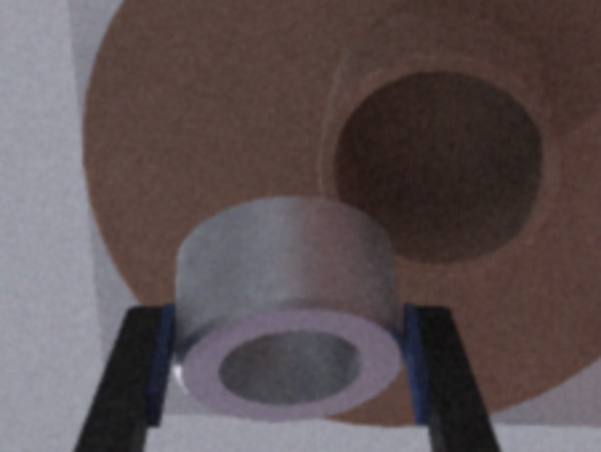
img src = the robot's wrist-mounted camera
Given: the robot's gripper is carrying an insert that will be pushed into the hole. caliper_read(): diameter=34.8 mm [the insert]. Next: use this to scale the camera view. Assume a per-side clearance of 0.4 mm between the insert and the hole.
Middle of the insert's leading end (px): x=284, y=262
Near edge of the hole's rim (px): x=450, y=71
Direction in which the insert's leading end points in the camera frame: [-0.08, -0.66, 0.75]
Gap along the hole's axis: 12 mm
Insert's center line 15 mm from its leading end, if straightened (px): x=273, y=316
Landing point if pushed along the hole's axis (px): x=292, y=226
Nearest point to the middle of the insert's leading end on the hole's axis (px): x=441, y=203
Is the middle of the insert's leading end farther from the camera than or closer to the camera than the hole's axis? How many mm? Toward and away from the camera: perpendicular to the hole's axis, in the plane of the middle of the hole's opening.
Farther, 13 mm
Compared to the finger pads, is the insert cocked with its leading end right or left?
Left
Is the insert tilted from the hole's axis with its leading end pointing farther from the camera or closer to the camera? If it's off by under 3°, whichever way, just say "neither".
Closer
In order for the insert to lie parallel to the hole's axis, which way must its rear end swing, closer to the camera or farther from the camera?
Closer
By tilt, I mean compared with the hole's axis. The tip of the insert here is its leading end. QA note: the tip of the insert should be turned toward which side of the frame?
Right
